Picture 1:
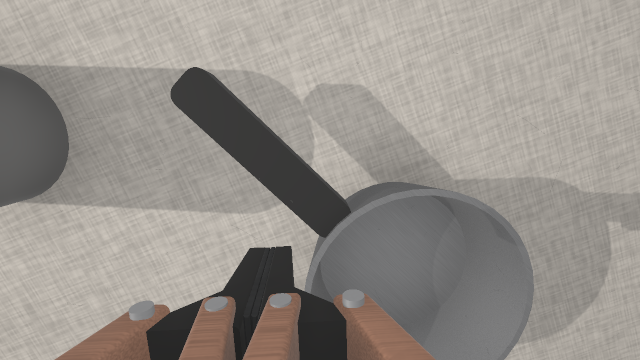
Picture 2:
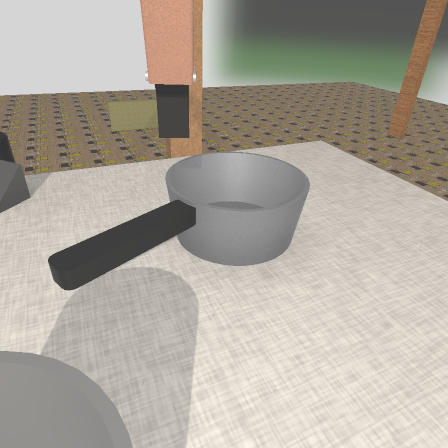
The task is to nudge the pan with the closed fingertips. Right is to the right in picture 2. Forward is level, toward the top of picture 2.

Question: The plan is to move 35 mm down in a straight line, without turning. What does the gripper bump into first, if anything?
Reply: Nothing
